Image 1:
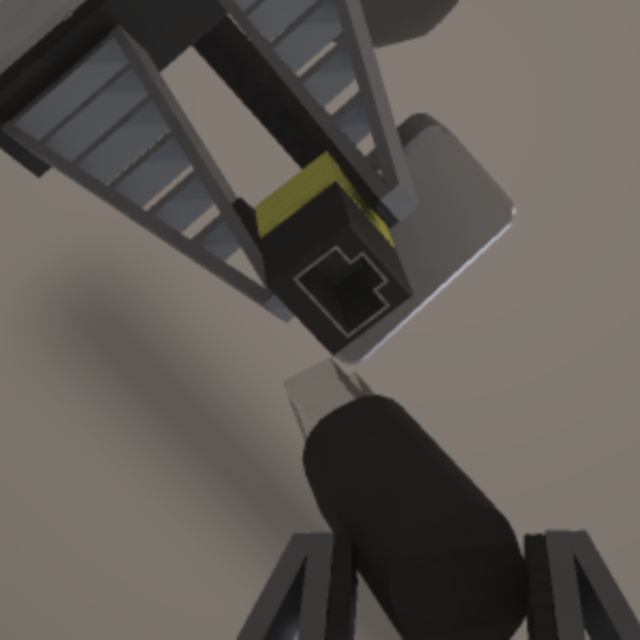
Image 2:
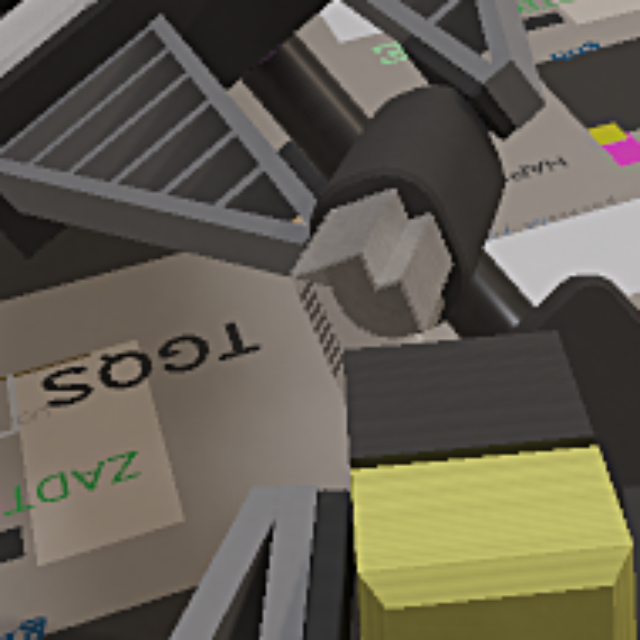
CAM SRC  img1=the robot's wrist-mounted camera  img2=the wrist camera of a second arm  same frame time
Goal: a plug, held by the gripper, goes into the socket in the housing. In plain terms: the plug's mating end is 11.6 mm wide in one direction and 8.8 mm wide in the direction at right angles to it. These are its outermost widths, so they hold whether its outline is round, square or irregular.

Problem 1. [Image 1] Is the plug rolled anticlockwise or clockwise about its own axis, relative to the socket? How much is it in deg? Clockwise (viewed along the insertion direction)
clockwise, 20°
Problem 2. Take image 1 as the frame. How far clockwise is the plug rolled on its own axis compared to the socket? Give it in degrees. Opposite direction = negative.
+20
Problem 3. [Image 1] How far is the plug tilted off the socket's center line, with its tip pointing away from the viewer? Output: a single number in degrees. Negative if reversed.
+6
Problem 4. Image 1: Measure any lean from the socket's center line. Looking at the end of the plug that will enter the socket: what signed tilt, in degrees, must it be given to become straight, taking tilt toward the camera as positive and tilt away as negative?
6°
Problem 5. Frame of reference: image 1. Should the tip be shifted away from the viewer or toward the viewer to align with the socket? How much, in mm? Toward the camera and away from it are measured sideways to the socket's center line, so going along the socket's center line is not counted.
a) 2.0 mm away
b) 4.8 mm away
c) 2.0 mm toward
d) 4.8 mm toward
c
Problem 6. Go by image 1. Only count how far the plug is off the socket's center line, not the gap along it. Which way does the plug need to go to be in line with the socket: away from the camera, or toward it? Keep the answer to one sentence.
It needs to go toward the camera.
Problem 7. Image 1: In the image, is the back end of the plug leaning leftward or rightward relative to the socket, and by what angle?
Rightward, 13°
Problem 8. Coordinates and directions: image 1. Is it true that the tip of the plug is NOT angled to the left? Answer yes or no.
no
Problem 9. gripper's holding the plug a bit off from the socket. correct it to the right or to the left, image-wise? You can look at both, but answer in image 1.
to the right
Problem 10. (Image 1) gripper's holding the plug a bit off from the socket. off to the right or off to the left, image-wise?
to the left
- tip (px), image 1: (320, 407)
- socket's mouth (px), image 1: (342, 292)
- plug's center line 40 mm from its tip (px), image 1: (458, 585)
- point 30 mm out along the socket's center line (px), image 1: (375, 410)
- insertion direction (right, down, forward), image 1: [-0.20, -0.32, 0.93]
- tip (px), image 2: (351, 327)
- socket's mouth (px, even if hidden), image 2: (455, 443)
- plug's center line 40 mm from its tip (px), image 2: (435, 161)
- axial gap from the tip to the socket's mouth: 23.5 mm
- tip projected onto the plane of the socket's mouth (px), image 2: (363, 465)
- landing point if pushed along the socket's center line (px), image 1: (301, 315)
